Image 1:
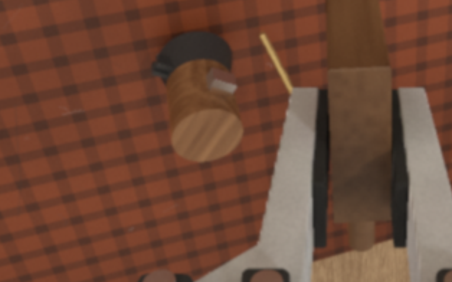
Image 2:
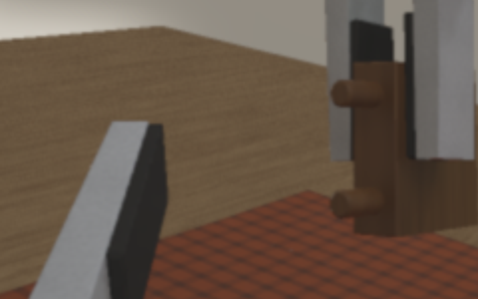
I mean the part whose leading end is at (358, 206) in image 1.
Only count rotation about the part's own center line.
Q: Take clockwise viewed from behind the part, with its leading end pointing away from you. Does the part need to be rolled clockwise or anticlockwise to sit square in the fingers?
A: Clockwise
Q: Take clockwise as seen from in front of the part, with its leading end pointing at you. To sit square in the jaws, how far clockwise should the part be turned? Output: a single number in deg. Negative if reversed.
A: -3
